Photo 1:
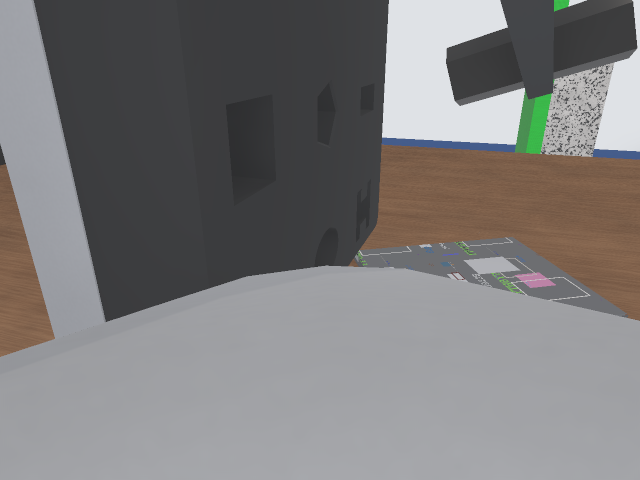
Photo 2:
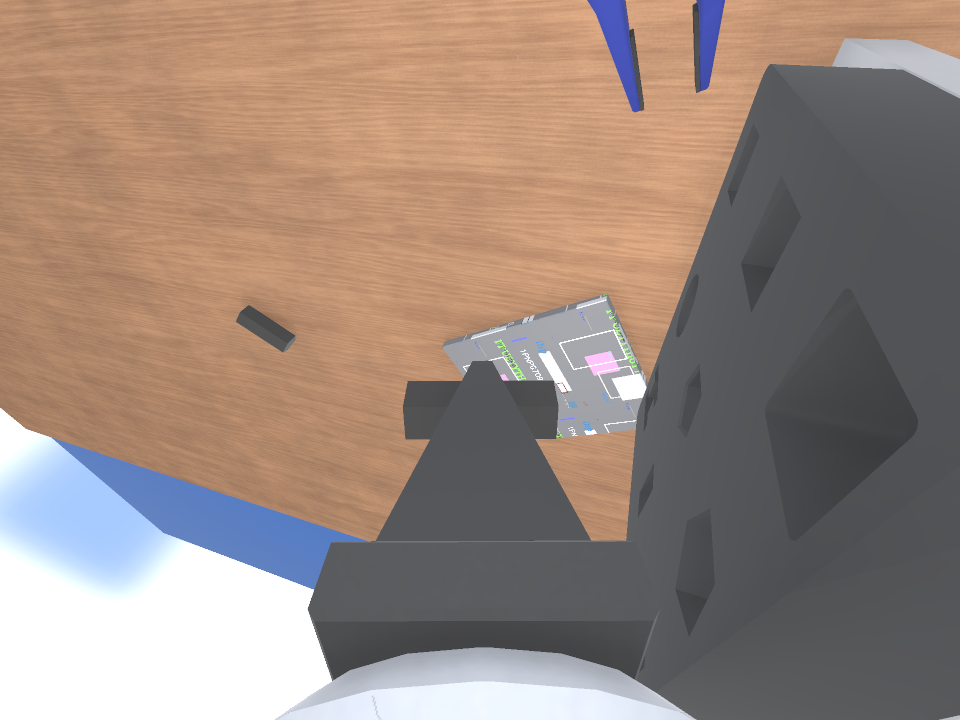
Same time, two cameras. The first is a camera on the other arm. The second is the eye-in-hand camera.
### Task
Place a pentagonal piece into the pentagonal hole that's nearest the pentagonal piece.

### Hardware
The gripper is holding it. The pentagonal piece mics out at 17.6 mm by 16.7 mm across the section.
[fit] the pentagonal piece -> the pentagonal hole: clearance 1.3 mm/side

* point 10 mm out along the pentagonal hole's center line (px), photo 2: [654, 393]
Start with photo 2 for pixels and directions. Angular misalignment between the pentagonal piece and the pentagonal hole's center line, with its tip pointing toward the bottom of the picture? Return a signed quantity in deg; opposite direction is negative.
-13
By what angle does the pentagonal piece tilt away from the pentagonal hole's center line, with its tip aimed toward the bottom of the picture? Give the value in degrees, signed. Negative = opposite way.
-13
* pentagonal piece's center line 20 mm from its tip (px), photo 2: [488, 410]
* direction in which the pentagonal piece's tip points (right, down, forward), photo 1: [-0.89, 0.16, 0.43]
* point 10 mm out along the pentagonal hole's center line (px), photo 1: [357, 117]
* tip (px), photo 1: [452, 78]
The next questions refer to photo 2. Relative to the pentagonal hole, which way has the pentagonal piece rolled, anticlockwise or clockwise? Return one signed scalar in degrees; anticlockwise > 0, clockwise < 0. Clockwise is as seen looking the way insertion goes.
3
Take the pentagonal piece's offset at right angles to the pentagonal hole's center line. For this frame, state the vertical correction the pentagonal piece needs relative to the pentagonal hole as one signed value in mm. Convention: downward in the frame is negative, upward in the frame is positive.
+12 mm
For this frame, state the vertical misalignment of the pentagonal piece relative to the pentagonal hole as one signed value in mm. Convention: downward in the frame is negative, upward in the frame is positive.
-12 mm
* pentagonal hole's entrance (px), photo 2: [689, 401]
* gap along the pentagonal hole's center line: 38 mm
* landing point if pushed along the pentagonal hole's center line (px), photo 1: [332, 76]
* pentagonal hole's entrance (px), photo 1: [327, 116]
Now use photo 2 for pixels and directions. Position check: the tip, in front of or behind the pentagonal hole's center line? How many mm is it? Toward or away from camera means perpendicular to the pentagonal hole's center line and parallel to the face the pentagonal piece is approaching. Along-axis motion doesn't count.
in front, 5 mm
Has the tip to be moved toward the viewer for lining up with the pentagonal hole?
no
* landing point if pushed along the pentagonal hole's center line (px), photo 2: [685, 442]
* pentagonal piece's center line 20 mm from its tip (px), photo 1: [524, 56]
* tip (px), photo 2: [553, 410]
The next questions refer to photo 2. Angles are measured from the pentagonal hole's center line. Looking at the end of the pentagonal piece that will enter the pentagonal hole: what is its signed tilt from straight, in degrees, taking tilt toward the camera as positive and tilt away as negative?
-13°
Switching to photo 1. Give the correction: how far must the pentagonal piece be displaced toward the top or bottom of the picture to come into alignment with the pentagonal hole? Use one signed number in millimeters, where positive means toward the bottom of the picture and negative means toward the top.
+13 mm
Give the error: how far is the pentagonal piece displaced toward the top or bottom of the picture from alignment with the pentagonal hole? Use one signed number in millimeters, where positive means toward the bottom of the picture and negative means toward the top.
-13 mm
